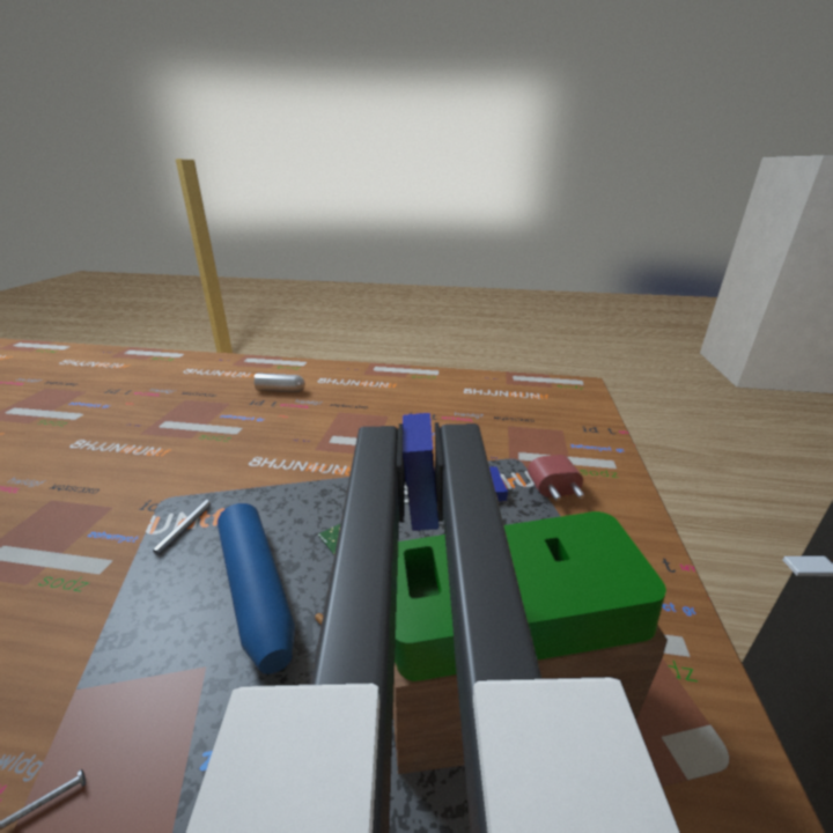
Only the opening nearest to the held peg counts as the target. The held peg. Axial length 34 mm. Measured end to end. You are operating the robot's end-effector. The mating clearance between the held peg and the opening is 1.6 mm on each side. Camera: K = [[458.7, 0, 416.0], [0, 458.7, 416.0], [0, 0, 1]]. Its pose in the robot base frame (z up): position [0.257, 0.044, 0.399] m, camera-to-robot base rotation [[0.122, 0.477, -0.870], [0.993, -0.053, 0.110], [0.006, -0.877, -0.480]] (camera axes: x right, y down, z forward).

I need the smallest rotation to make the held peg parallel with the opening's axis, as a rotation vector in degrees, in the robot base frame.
[0, -1, 0]

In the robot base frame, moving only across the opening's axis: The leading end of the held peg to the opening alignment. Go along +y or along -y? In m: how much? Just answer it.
-y, 0.0038 m

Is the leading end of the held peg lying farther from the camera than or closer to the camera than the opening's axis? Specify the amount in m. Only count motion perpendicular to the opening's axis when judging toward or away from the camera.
Closer, 0.0015 m

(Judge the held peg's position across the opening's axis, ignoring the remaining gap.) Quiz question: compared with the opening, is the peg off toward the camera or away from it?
Toward it

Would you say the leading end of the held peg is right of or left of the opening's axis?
Right

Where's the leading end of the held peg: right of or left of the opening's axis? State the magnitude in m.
Right, 0.0040 m

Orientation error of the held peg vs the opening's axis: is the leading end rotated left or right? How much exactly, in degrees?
0.0°

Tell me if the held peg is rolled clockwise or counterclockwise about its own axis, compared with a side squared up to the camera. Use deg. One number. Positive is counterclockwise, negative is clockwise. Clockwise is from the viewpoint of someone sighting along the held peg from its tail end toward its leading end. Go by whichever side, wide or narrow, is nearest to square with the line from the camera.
-2.5

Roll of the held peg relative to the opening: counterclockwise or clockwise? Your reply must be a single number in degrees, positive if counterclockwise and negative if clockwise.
-6.5

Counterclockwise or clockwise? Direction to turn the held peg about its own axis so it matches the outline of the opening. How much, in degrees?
Counterclockwise, 6.5°

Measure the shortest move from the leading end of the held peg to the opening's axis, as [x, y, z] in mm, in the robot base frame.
[-1.8, -3.8, -0.4]

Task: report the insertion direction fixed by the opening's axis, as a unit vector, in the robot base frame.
[0.00, 0.09, -1.00]
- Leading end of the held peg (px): [424, 507]
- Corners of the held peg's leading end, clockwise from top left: [411, 488], [436, 487], [439, 529], [411, 531]
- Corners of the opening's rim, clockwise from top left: [402, 549], [432, 545], [442, 594], [409, 599]
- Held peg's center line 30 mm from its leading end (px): [417, 441]
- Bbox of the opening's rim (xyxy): [402, 545, 442, 599]
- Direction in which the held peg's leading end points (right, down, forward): [0.09, 0.86, 0.50]
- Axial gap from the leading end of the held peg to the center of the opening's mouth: 0.0345 m
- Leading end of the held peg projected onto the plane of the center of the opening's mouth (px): [431, 572]
